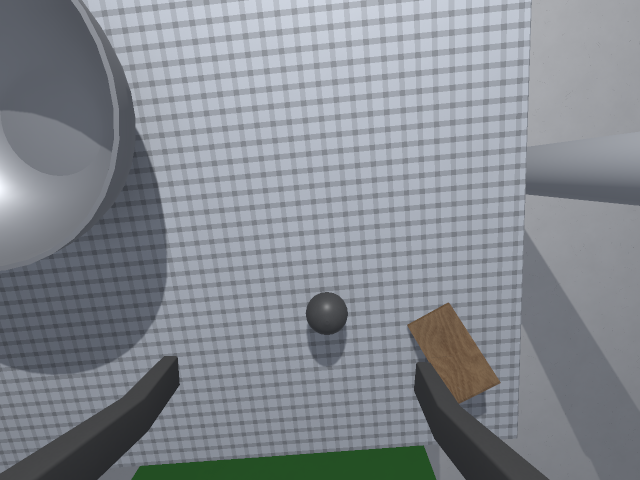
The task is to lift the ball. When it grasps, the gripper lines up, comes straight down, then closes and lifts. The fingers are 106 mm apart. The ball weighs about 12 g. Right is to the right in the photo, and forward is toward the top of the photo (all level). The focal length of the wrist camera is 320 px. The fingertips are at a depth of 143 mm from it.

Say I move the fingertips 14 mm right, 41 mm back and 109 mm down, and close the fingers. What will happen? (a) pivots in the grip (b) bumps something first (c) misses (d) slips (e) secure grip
d
